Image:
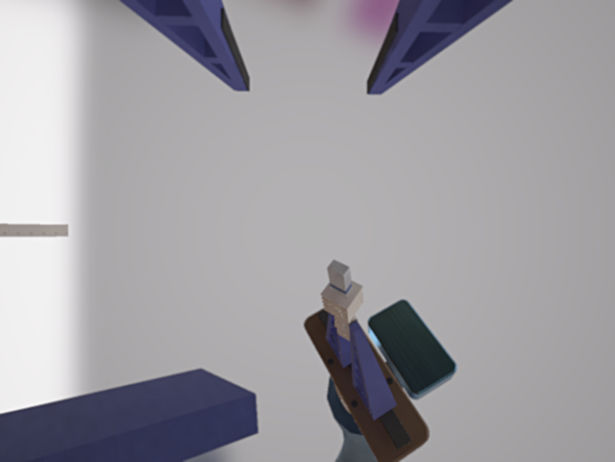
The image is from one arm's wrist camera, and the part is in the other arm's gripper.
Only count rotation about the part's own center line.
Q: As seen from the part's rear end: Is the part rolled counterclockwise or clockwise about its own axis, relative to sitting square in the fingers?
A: Clockwise
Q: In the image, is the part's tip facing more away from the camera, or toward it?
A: Toward
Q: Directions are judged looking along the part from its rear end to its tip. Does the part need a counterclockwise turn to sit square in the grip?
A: Yes
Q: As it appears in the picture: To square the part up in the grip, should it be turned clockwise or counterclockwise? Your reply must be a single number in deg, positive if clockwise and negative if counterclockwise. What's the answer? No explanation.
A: 26
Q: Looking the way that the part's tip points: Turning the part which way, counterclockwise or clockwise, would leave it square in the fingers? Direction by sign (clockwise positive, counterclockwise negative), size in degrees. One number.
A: -26
